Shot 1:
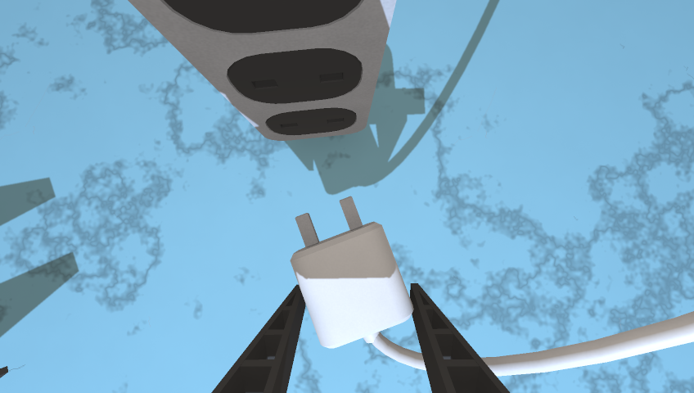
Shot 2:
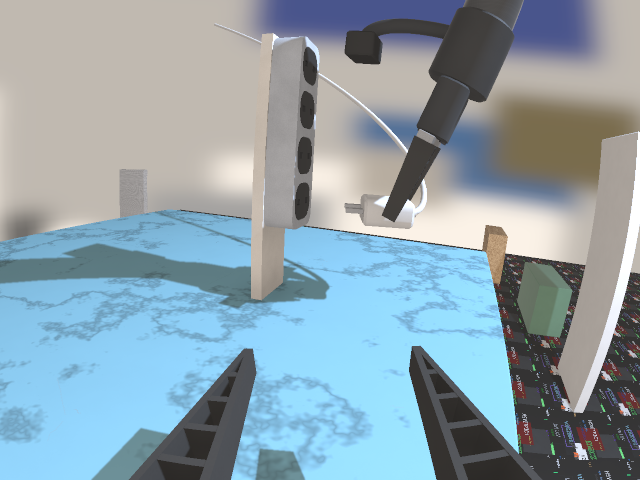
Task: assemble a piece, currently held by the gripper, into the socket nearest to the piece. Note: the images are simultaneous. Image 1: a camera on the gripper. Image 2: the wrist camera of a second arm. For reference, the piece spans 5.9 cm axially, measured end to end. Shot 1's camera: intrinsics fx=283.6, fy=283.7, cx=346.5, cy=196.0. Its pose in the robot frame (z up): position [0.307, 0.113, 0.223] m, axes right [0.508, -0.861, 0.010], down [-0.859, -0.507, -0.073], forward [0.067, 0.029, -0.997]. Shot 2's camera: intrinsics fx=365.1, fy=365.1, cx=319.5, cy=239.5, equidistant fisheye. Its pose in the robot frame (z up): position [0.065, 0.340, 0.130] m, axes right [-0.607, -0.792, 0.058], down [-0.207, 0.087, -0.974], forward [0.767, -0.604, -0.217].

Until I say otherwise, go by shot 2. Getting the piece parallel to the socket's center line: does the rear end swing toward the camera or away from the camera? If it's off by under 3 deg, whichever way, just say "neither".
toward
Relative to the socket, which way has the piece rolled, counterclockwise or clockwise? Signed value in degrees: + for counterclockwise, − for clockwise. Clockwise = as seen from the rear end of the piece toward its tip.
2
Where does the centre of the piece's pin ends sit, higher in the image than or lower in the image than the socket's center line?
lower
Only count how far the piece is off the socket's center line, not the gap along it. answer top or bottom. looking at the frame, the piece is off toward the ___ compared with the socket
bottom
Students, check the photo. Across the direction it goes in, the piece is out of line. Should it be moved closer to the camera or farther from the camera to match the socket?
Closer
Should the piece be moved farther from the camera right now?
No
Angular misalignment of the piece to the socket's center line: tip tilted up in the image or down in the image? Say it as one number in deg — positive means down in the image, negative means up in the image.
1
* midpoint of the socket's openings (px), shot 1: x=312, y=123
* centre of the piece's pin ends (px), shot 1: x=323, y=206
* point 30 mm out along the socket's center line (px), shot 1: x=318, y=186
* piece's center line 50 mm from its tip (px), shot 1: x=361, y=307
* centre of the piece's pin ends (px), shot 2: x=344, y=207
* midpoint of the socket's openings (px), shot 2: x=302, y=201
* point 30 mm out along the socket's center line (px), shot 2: x=334, y=203
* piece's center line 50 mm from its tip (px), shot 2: x=399, y=212
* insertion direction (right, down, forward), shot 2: [-0.96, -0.11, 0.25]
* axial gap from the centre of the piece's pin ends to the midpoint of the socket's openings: 39.5 mm
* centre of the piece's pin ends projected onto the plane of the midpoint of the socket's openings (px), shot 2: x=302, y=203
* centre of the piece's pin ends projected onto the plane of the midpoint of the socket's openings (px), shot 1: x=315, y=124
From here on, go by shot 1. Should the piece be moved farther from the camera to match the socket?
No
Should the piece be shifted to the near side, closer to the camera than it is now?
Yes
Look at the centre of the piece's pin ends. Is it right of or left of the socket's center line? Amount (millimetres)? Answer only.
right, 1.2 mm
